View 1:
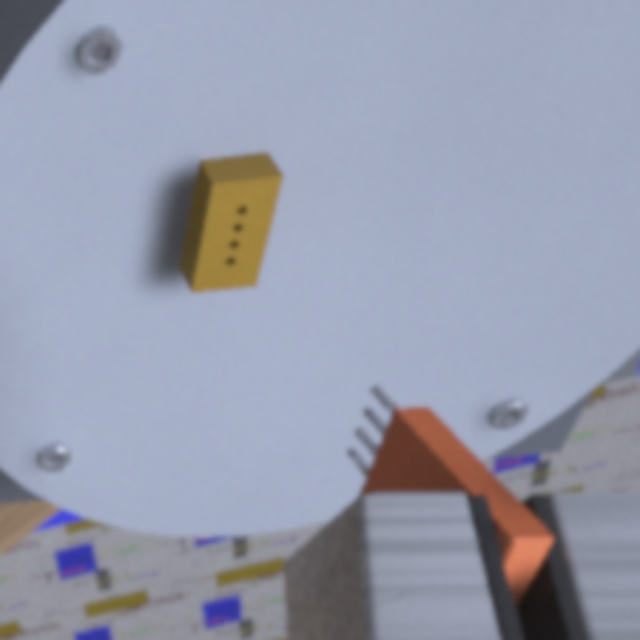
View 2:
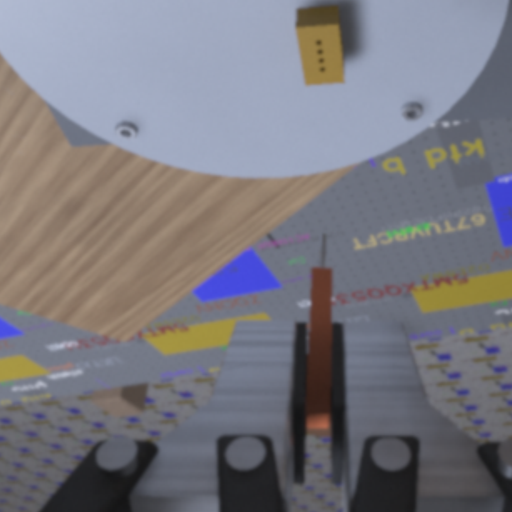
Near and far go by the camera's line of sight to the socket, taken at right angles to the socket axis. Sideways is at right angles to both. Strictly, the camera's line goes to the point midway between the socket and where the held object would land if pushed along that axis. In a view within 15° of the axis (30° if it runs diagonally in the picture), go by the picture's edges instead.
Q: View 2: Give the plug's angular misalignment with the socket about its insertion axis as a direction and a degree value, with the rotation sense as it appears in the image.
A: clockwise 6 deg
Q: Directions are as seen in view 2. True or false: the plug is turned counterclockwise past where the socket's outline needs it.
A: False
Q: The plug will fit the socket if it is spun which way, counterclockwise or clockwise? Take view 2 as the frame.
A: counterclockwise
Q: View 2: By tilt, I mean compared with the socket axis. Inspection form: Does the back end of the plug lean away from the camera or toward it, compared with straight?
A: The back end leans 8° away from the camera.
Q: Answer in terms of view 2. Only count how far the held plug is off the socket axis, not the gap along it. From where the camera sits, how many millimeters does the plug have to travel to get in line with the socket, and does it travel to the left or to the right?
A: 0.8 mm, to the left
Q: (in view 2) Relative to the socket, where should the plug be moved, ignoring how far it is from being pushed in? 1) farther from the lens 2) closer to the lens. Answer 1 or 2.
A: 2
